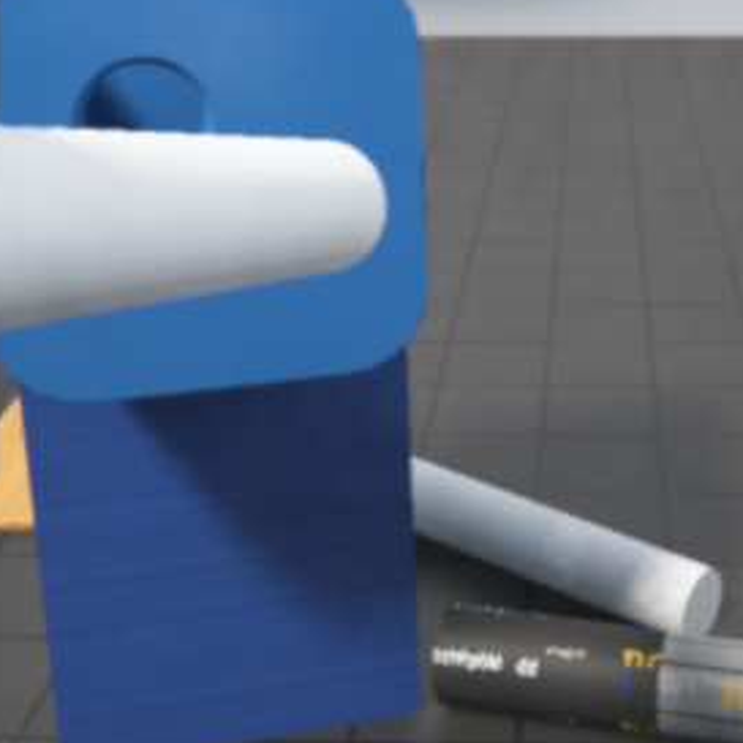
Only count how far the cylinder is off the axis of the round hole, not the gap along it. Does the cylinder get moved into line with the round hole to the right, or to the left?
left
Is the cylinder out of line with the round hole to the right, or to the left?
right
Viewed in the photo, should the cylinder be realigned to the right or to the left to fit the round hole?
Left
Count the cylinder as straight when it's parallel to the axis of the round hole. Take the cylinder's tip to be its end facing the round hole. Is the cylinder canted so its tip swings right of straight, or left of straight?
Right
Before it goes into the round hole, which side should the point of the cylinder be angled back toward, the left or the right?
It should be angled back toward the left.
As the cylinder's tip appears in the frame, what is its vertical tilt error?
Tip tilted down
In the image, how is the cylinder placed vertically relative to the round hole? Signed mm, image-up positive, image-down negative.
-4 mm
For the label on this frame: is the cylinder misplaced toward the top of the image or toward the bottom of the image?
Bottom
